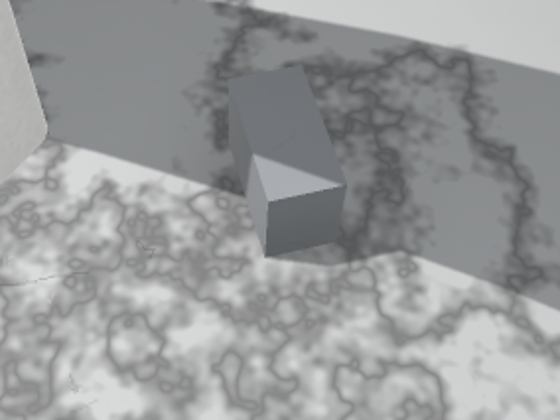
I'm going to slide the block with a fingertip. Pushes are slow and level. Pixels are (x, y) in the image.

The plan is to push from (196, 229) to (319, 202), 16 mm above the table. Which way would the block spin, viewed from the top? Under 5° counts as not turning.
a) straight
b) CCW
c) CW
b
